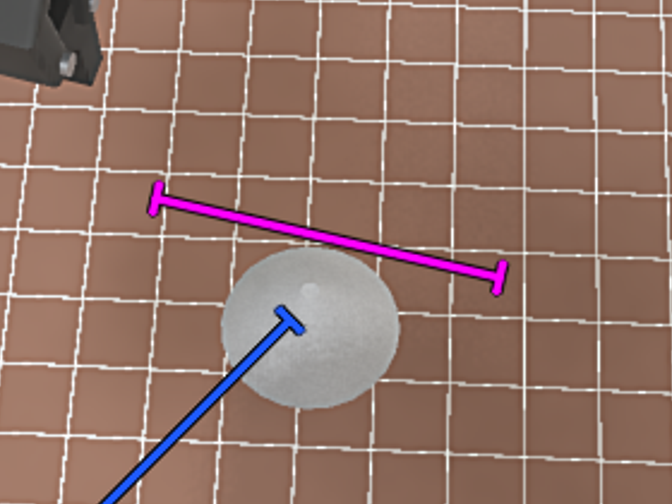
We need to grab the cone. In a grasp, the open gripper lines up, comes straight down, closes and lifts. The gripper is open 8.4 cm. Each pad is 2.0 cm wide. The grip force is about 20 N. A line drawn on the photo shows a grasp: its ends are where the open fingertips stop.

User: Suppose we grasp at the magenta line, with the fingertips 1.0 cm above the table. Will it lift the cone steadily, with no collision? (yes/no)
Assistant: no
